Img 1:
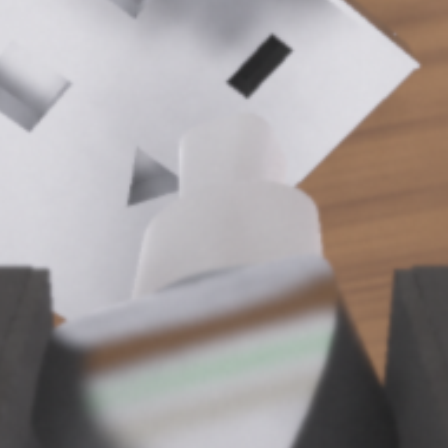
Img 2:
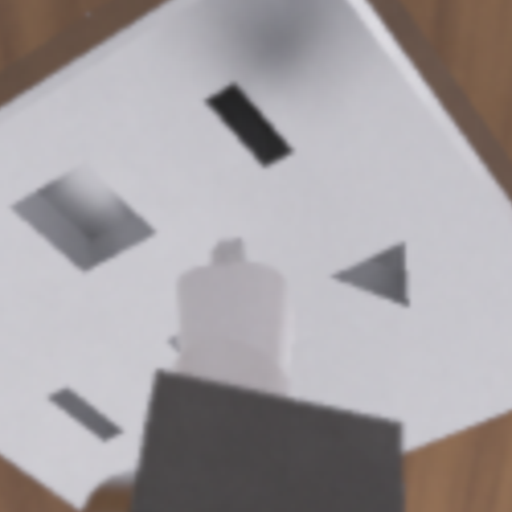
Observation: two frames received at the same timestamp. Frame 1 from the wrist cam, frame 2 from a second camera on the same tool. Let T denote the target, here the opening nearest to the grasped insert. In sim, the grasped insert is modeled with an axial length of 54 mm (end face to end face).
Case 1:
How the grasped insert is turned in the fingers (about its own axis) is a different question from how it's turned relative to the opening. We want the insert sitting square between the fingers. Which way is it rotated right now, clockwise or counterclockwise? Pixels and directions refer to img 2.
Right now it's rotated counterclockwise, by 22°.

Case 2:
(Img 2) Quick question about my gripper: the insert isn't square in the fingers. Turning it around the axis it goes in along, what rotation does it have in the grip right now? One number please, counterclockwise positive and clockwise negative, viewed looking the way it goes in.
22°

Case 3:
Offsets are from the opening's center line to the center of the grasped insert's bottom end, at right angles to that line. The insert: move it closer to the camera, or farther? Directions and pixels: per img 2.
Closer

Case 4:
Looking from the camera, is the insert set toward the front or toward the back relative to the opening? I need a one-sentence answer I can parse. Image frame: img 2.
It is set toward the back.

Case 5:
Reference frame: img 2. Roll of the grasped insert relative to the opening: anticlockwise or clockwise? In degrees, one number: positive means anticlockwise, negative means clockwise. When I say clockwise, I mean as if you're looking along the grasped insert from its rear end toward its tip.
-29

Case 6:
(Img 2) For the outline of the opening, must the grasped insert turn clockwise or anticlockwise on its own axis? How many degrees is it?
29° anticlockwise

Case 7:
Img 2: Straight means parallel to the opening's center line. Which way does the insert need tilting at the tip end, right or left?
Right

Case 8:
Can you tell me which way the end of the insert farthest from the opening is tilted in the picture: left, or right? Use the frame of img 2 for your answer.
Right
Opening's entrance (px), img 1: x=259, y=66
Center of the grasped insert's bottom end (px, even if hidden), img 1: x=234, y=128
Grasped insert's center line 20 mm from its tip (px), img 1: x=230, y=225
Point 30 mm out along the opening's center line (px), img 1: x=269, y=165
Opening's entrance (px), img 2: x=250, y=126
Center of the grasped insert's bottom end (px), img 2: x=236, y=261
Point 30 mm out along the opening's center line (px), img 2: x=227, y=300
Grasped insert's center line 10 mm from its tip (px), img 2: x=235, y=326
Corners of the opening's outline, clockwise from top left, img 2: x=206, y=101, x=234, y=84, x=292, y=151, x=264, y=166
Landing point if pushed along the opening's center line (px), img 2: x=250, y=156
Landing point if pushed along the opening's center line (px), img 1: x=233, y=71
